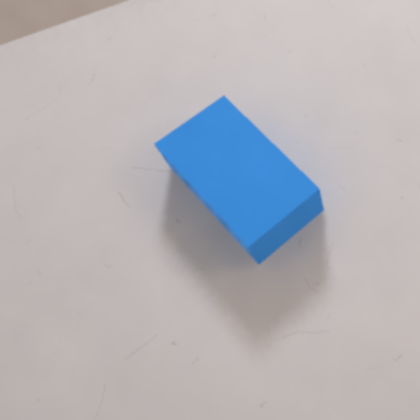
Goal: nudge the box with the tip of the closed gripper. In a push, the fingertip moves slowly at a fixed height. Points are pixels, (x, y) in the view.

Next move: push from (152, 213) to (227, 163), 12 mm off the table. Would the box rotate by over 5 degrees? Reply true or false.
true
